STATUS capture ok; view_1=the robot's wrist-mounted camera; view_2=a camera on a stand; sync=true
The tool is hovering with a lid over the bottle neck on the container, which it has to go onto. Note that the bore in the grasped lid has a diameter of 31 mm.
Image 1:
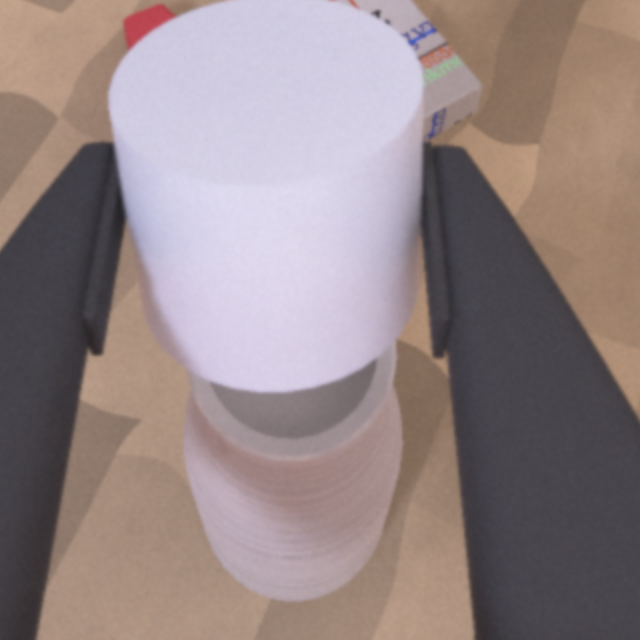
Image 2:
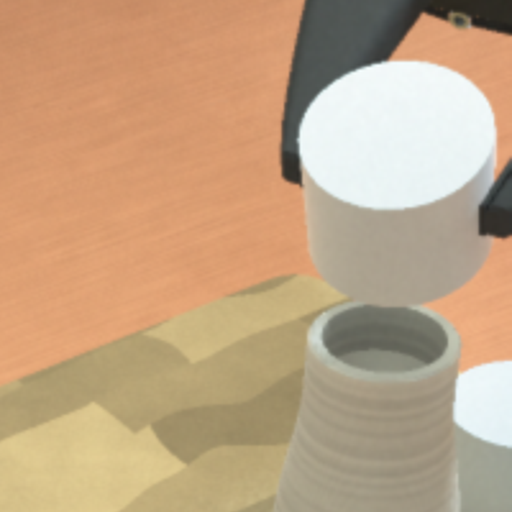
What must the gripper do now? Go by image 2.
Tilt the lid's top 5.2° to the right and 21.2° away from the viewer, pivoting on its bottom. Shift the lid 0.9 mm to the left and 1.0 mm away from the viewer. Then guide it straight on.
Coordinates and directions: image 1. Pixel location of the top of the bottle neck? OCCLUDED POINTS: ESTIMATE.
(291, 346)
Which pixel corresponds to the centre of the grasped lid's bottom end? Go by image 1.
(280, 275)
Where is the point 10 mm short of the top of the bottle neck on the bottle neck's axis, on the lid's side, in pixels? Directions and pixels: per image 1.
(290, 321)
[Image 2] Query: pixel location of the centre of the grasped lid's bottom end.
(400, 235)
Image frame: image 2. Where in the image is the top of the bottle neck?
(384, 337)
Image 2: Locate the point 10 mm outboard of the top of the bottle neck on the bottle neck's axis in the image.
(388, 295)
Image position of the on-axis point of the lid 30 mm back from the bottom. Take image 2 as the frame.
(395, 133)
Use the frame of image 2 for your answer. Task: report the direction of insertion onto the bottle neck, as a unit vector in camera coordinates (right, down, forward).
[0.08, 0.77, 0.63]
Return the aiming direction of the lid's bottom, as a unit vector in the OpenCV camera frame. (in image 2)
[0.26, 0.50, 0.83]
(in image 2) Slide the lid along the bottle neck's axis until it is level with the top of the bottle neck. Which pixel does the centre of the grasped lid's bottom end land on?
(388, 341)
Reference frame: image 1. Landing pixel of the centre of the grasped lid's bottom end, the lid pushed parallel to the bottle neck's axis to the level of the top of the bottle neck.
(283, 342)
